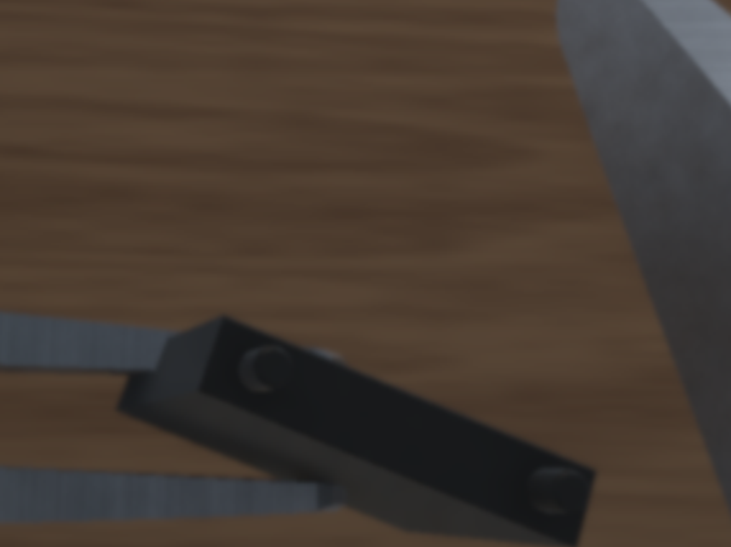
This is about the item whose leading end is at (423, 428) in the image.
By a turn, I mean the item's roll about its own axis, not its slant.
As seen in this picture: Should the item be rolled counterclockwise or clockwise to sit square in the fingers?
Counterclockwise
